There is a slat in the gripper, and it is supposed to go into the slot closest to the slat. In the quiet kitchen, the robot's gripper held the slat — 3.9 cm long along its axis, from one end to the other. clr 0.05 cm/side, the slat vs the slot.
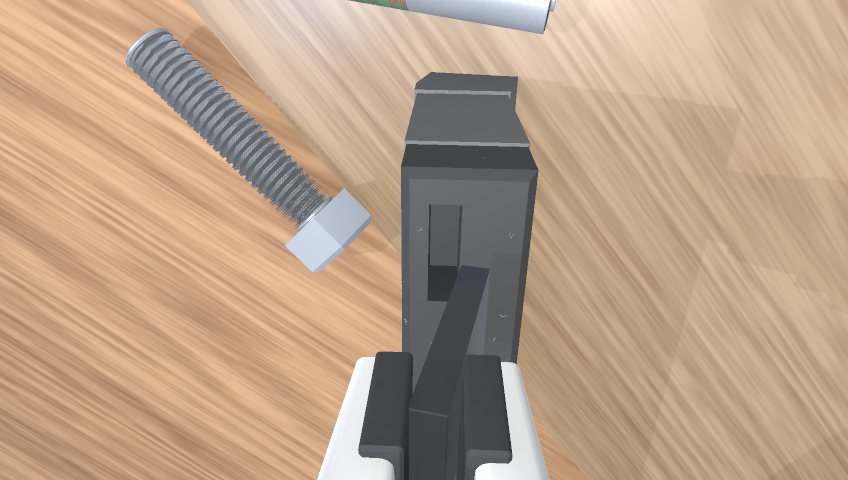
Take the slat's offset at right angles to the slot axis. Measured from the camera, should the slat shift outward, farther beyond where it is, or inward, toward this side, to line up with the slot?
Inward

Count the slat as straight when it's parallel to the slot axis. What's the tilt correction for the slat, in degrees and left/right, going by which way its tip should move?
12° left

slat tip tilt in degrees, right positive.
12

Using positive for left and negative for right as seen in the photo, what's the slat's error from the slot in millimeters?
-5.6 mm

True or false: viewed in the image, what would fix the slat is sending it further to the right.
False

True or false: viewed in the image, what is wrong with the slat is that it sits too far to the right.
True
